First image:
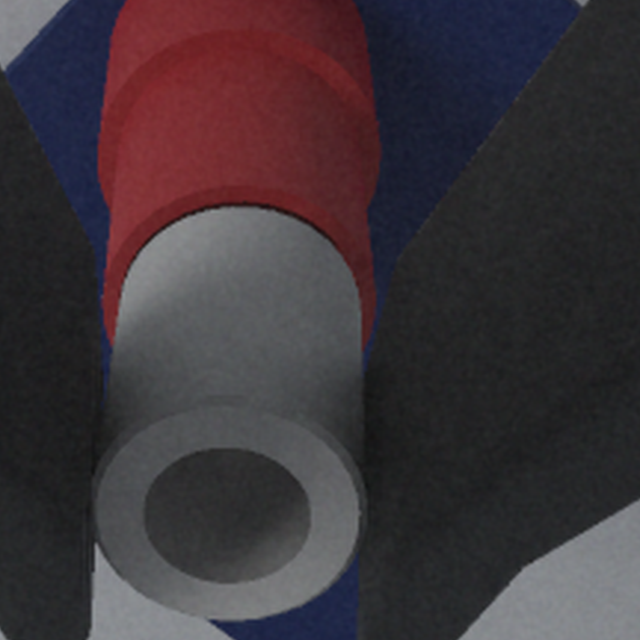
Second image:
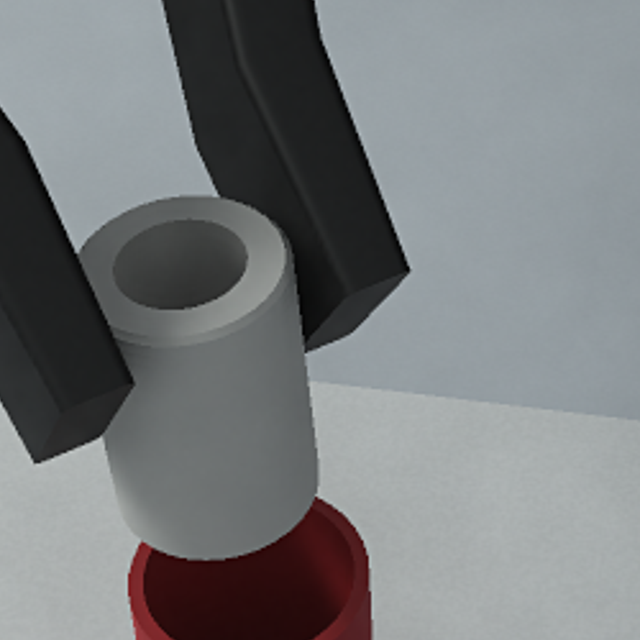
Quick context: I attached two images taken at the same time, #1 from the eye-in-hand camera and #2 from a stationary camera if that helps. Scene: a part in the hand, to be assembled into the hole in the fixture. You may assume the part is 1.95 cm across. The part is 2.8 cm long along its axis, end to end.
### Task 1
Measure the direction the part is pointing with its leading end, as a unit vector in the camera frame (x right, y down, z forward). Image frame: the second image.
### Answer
[0.04, 0.74, 0.67]

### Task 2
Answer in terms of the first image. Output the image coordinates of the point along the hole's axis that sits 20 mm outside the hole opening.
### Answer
(238, 438)

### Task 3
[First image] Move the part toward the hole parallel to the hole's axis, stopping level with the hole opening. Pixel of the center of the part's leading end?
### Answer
(239, 259)

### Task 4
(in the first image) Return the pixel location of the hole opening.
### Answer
(238, 308)

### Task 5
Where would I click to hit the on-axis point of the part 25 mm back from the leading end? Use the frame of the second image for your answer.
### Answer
(185, 291)

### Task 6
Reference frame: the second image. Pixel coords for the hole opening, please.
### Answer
(249, 574)

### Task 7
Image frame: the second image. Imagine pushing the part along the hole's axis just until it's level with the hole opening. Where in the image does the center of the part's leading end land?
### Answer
(225, 543)

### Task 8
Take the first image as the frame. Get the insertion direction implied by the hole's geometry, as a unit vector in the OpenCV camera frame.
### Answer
[0.06, -0.61, 0.79]

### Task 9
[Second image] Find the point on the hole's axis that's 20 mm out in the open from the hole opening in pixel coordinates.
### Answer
(234, 433)

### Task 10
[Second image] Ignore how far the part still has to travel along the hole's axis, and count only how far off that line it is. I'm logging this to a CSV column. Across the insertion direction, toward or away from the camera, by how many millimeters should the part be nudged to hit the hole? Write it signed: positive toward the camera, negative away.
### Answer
4.3

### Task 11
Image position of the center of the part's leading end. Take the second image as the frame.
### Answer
(218, 481)

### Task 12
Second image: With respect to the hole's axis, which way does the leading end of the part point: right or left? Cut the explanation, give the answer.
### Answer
right

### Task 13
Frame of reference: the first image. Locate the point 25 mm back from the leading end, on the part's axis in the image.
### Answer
(228, 490)

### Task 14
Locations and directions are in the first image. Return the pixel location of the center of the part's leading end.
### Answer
(239, 315)

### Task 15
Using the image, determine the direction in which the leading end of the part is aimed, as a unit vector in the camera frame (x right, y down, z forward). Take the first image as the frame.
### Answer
[0.09, -0.60, 0.80]
